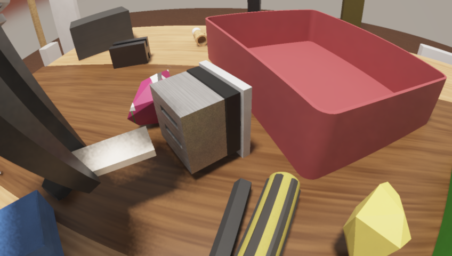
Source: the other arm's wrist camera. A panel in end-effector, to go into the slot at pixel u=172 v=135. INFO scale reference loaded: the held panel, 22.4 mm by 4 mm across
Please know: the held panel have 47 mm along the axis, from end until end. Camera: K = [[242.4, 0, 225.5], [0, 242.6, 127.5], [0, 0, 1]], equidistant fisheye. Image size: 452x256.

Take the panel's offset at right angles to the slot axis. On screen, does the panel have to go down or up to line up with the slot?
Down

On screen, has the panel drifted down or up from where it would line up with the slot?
Up

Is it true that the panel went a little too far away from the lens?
No

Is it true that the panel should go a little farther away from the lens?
Yes

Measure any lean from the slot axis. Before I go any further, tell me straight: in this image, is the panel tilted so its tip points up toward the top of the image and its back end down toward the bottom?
No

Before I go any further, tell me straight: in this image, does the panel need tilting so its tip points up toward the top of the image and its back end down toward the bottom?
Yes

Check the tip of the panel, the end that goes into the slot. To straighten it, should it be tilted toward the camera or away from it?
Away from it

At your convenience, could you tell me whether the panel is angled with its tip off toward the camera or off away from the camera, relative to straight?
Toward

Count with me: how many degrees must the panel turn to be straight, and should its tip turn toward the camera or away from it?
7 degrees, away from the camera.
